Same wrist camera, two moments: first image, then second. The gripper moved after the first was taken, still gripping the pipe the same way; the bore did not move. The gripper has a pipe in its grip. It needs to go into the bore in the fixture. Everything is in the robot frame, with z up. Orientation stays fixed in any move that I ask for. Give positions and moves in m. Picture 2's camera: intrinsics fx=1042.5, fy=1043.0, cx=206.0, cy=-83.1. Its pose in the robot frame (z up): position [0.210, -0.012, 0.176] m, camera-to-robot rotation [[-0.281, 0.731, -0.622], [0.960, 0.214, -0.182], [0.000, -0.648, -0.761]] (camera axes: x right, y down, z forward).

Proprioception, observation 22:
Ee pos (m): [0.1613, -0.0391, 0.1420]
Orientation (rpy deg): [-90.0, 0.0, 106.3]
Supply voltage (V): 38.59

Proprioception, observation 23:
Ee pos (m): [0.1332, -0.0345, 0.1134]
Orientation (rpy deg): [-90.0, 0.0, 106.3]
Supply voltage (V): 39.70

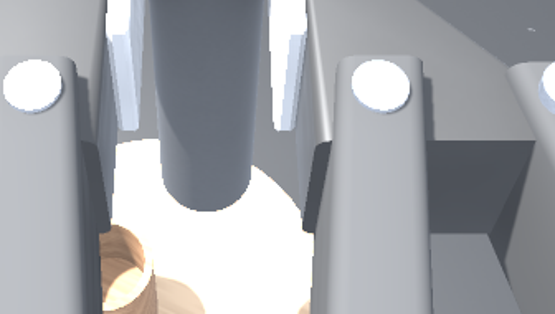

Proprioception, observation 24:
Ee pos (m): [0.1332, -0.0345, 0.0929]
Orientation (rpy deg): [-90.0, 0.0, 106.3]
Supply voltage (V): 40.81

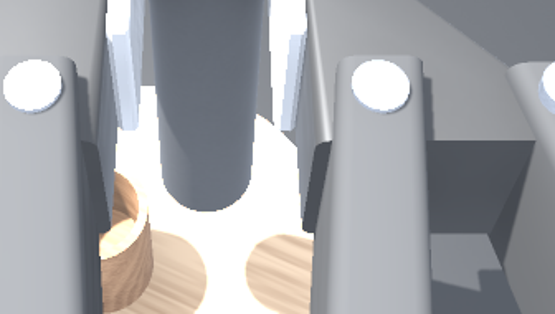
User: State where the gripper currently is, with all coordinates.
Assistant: [0.1332, -0.0345, 0.0929]

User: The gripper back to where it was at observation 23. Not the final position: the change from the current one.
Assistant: [0.0000, 0.0000, 0.0205]

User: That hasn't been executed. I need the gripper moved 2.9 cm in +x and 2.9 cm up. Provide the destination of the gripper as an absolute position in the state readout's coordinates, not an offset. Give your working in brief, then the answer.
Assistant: Now at [0.1332, -0.0345, 0.0929]
Move by [0.0290, 0.0000, 0.0290]
x: 0.1332 + 0.0290 = 0.1622
y: -0.0345 + 0.0000 = -0.0345
z: 0.0929 + 0.0290 = 0.1219
Final answer: [0.1622, -0.0345, 0.1219]

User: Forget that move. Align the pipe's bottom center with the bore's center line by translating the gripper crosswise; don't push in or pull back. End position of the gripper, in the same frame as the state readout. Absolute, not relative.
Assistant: [0.1400, -0.0503, 0.0929]
